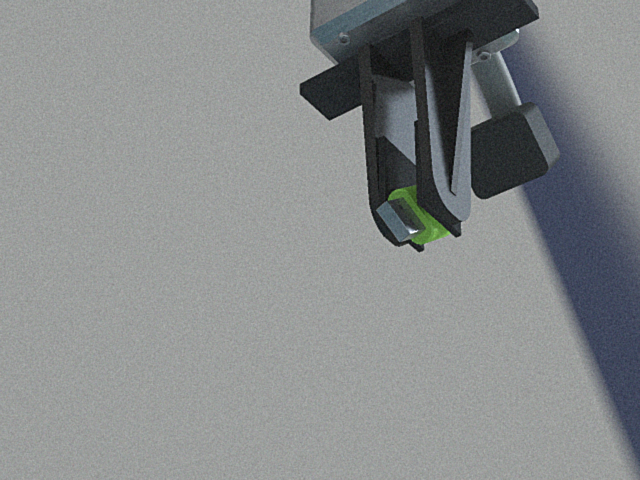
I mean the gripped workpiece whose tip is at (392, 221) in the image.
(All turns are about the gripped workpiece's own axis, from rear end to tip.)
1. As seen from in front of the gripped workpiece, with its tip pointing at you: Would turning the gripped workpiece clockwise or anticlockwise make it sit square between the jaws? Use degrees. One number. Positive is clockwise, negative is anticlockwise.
16
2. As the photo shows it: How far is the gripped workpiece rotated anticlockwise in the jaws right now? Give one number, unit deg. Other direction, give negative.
16
